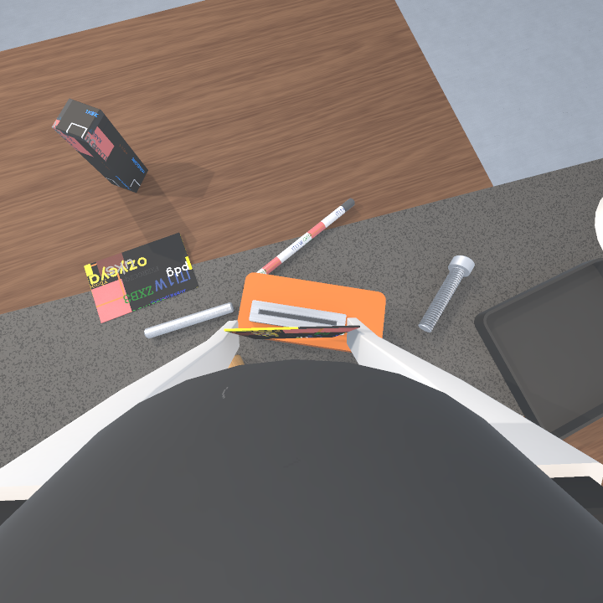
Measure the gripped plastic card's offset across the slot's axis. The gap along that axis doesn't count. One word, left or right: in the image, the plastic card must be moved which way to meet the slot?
right

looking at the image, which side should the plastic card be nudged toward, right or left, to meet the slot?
right

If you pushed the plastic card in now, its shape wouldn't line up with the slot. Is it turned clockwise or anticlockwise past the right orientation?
It's turned anticlockwise past it.

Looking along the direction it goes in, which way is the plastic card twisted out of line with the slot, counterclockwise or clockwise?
It's twisted 10° counterclockwise out of line.

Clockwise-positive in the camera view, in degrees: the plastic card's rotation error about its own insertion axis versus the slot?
-10°

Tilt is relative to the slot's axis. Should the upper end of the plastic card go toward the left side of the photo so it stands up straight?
No

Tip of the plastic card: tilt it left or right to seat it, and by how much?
Left by 2°

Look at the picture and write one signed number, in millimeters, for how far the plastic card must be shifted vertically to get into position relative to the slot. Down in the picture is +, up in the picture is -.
-14 mm

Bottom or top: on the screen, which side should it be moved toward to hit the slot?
top

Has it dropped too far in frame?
Yes
